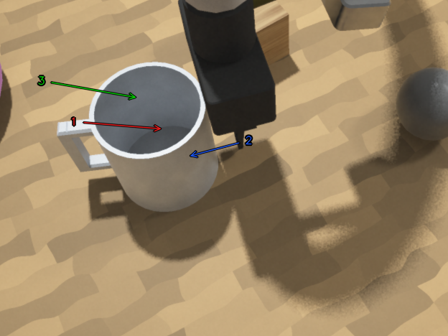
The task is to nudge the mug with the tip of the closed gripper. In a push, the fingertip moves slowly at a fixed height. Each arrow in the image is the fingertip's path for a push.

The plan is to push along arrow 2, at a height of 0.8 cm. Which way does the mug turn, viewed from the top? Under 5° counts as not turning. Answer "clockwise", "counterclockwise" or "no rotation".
no rotation
